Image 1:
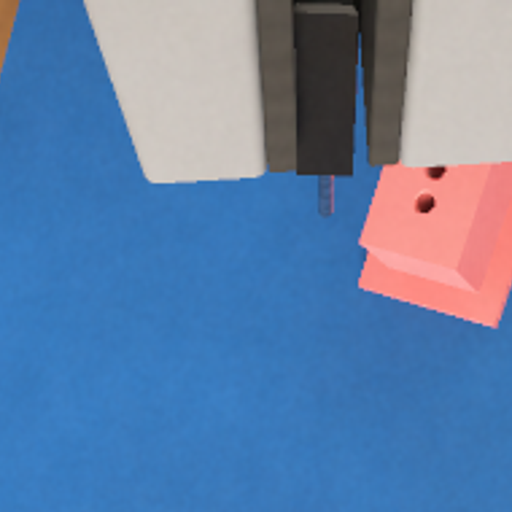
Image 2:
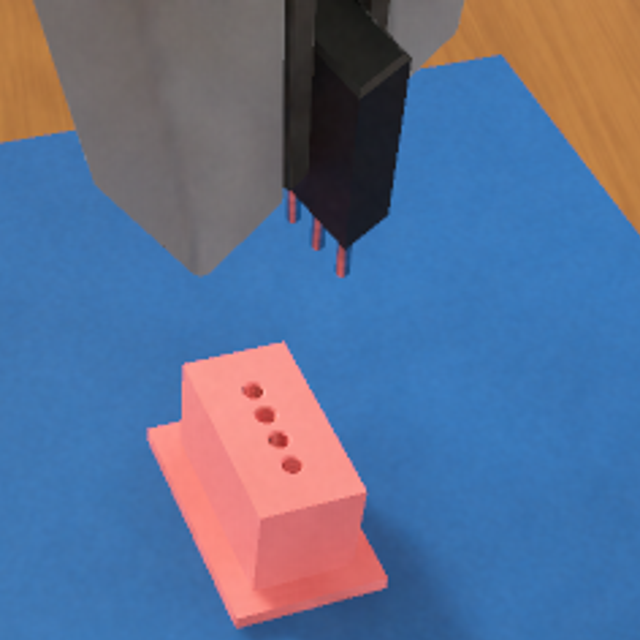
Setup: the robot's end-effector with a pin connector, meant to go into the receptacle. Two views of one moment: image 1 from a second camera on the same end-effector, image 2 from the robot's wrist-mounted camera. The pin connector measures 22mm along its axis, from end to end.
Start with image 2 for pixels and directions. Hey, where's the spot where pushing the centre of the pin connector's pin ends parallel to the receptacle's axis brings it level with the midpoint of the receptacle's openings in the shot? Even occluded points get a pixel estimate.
(289, 368)
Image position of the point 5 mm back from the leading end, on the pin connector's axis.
(307, 188)
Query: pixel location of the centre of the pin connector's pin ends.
(305, 229)
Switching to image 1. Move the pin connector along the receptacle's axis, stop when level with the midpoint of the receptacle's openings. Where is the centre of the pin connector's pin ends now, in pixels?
(378, 208)
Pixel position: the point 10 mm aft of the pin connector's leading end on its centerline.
(328, 64)
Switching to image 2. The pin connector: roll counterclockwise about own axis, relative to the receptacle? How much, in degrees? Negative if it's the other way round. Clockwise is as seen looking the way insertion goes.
19
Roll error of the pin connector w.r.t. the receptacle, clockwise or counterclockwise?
Counterclockwise
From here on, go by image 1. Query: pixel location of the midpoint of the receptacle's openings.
(441, 150)
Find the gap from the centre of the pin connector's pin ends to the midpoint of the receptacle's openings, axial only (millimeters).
12 mm
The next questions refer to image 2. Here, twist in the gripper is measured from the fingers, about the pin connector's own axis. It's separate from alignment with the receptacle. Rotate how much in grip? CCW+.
+6°
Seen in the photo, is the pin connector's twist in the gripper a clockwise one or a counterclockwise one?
It's a clockwise twist.
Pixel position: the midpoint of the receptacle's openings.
(272, 426)
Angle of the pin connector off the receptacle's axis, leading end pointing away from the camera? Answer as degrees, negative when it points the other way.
23
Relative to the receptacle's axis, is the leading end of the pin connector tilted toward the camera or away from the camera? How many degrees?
Away, 23°
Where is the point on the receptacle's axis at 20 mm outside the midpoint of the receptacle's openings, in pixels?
(299, 183)
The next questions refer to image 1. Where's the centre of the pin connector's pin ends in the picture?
(327, 158)
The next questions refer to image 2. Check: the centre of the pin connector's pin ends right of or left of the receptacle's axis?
Right
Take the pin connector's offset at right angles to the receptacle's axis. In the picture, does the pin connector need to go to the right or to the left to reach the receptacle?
It needs to go to the left.
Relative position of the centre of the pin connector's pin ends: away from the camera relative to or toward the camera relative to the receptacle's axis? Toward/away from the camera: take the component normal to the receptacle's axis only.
Away
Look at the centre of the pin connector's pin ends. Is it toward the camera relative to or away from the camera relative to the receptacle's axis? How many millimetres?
Away, 6 mm
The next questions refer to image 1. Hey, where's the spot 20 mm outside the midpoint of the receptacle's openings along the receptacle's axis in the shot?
(362, 47)
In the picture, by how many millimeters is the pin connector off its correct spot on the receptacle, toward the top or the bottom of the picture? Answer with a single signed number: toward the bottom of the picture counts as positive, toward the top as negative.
+4 mm
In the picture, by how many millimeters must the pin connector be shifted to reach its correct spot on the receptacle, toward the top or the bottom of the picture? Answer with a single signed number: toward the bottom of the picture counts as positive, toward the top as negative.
-4 mm
